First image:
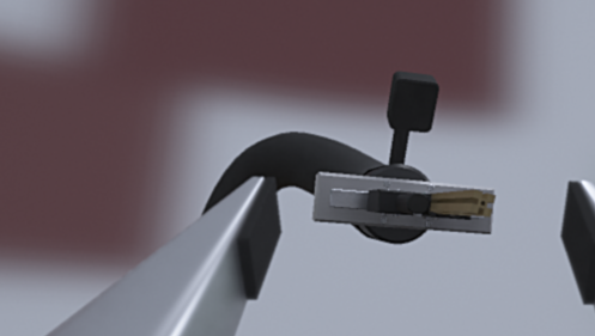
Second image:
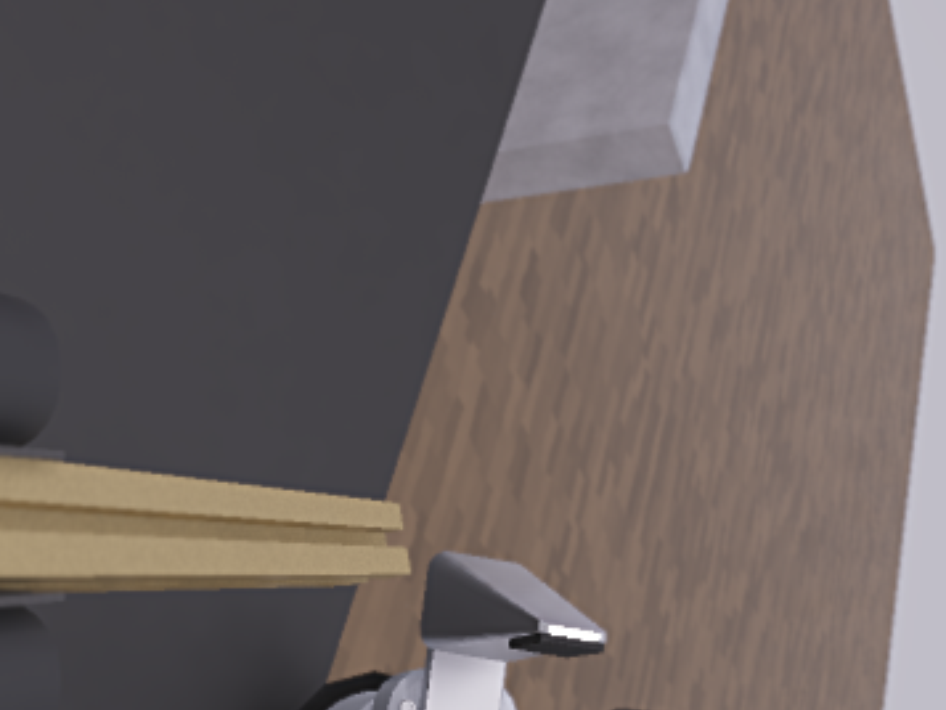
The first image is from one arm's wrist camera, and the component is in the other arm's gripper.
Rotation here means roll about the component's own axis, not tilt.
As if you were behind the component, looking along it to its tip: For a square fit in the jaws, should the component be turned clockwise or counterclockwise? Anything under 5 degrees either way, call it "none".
Clockwise
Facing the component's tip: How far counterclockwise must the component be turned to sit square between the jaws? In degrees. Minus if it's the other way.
10.6
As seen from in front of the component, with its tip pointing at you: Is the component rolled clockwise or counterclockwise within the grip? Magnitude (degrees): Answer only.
Clockwise, 10.6 degrees
